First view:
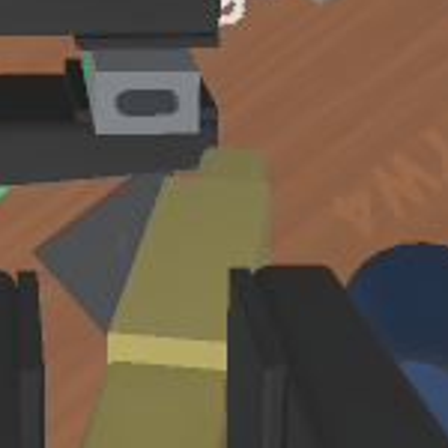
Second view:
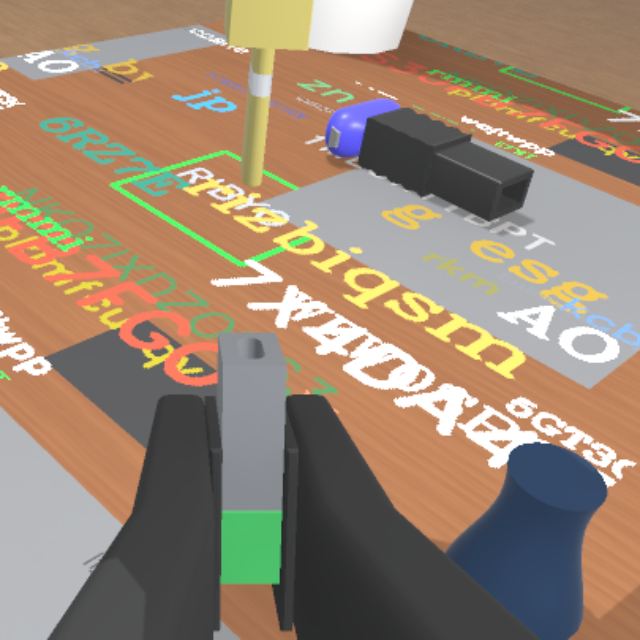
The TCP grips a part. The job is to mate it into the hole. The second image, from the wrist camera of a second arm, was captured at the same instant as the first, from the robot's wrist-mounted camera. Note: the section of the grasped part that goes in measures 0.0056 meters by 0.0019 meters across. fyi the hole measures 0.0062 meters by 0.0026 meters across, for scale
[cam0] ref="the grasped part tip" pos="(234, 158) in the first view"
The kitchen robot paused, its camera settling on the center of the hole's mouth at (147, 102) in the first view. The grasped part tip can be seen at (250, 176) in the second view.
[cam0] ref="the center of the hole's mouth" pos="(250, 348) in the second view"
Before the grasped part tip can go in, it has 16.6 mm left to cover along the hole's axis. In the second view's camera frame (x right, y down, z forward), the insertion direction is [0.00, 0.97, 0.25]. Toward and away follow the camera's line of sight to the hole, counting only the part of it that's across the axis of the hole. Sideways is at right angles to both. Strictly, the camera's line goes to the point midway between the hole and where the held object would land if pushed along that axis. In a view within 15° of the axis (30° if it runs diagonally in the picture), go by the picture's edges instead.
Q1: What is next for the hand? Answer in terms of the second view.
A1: Swing the part's tail end 4° left and 13° to the far side, pivoting on its tip. Move the part 6.0 mm to the near side. Then push it straight in.
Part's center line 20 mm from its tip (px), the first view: (208, 252)
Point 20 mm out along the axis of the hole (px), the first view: (168, 169)
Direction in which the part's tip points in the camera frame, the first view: [0.19, -0.25, 0.95]
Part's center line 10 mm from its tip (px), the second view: (259, 82)
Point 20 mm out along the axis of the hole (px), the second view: (255, 152)
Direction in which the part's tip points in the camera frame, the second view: [-0.05, 0.89, 0.46]
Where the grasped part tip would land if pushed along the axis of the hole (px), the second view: (247, 328)
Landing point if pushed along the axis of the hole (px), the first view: (210, 103)
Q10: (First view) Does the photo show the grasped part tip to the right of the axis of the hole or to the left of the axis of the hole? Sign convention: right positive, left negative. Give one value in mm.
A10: 5.6
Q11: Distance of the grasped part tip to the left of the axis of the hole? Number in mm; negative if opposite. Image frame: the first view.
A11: -5.6
